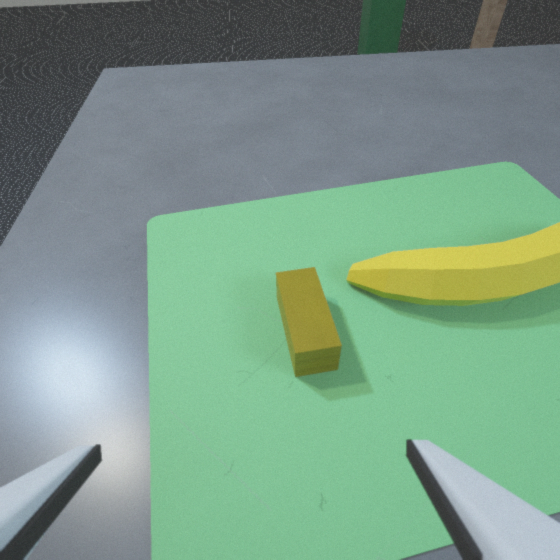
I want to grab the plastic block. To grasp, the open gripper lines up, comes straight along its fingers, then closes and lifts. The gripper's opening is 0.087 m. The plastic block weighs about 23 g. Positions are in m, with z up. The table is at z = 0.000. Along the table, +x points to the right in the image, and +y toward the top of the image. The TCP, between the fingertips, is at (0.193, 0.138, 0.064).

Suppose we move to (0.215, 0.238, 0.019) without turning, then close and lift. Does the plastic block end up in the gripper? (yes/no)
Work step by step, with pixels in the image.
Open fingertips: (228, 293) and (391, 290)
Their height above the table: 0.019 m
Way in: clear.
The fingers overlap it by 0.008 m from their tips.
Width at the pads: 0.023 m
Once gripped, the pads press on it about 5° from head-on.
Weight: about 23 g
Center of mass: (305, 319)
The pads can hold that.
Answer: yes
